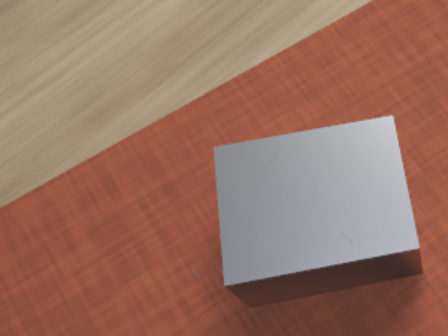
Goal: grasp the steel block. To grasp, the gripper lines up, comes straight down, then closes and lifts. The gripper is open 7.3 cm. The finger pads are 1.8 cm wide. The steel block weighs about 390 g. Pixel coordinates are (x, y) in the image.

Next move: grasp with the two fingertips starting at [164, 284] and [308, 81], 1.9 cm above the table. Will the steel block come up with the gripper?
No
